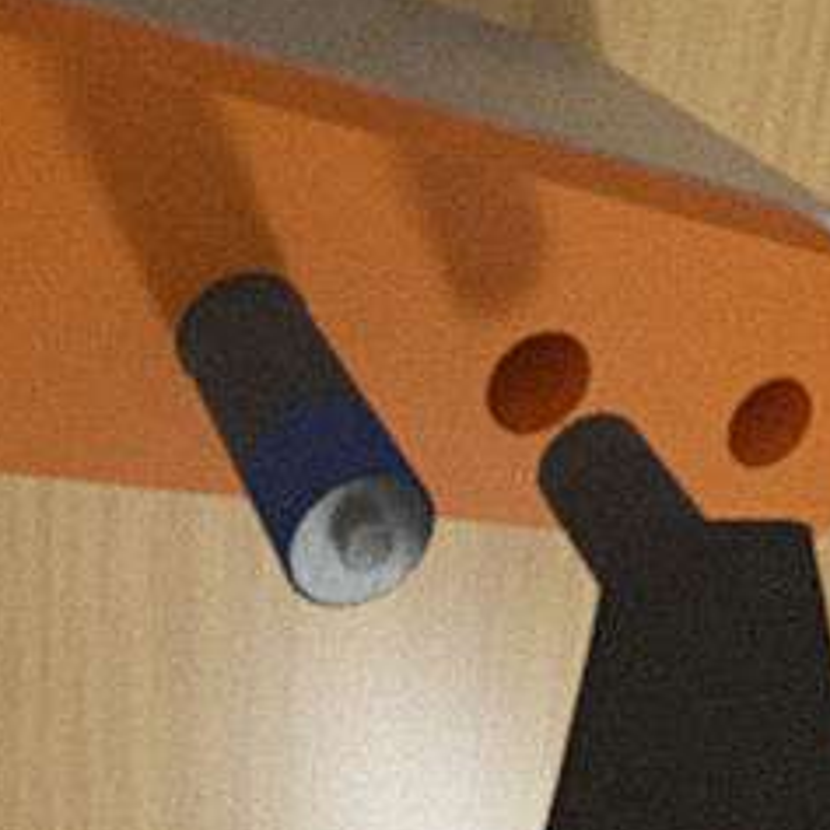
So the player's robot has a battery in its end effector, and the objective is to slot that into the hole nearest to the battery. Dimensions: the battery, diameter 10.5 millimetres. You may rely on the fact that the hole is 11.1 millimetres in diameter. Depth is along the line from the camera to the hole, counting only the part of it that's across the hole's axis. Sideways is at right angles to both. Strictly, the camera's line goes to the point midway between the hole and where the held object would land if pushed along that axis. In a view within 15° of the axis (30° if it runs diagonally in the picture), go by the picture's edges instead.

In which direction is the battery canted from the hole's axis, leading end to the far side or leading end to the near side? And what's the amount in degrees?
3° to the far side
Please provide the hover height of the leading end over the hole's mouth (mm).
9.8
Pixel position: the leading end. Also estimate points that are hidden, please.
[589, 461]
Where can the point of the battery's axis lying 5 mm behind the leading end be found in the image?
[610, 491]
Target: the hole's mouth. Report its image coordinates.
[539, 383]
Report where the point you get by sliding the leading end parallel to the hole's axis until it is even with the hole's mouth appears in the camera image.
[544, 409]
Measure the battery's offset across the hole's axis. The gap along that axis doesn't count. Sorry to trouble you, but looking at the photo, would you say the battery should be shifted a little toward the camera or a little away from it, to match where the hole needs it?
toward
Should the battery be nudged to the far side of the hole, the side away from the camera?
No
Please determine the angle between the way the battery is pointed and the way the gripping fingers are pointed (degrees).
26
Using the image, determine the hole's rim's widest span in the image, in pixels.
118
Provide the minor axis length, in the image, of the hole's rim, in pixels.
90
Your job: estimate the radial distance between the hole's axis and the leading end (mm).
3.1
